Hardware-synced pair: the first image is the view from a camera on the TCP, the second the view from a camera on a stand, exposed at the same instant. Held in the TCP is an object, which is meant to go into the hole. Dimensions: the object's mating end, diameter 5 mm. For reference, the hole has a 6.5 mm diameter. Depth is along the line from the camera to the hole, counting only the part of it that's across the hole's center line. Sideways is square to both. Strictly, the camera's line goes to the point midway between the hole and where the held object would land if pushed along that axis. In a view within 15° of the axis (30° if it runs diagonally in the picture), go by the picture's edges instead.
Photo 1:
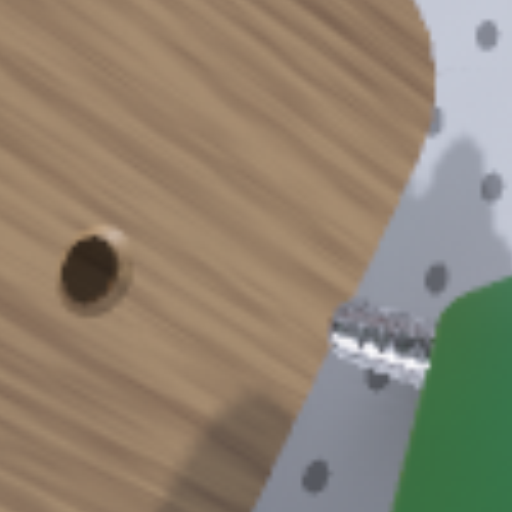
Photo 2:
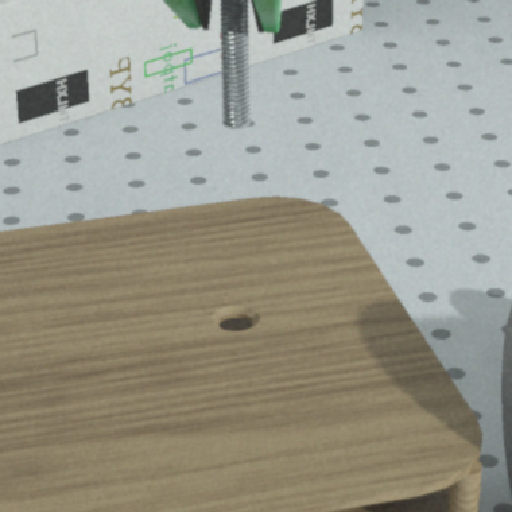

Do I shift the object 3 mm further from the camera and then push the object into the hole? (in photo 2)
Not yet. That move goes the wrong way. Shift the object 3 mm nearer to the camera. Then guide it straight in.
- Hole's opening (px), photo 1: (95, 271)
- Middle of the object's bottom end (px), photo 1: (350, 328)
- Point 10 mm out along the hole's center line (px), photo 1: (148, 290)
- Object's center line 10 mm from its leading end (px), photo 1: (427, 354)
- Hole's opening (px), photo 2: (235, 318)
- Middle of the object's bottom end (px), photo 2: (236, 123)
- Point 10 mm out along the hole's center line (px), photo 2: (235, 271)
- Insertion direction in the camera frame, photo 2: [0.01, 0.85, 0.53]
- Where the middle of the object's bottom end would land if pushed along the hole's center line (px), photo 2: (238, 309)
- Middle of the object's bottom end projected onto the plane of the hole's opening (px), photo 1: (119, 249)
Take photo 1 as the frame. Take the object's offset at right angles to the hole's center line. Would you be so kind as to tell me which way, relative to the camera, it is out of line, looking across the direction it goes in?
Away from the camera
